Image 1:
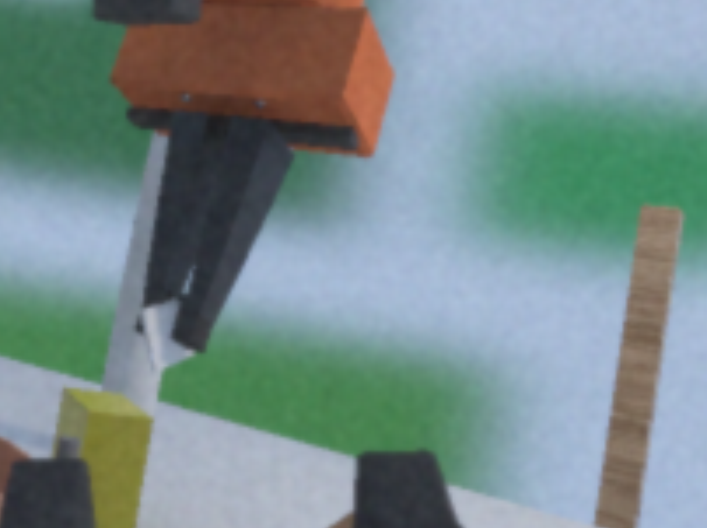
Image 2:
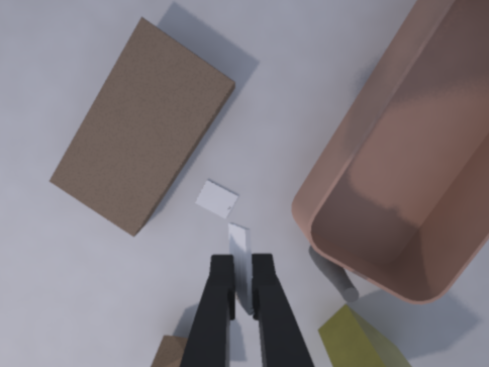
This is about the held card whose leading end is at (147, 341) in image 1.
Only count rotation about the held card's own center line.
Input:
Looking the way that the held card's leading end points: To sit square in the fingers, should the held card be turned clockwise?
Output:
no
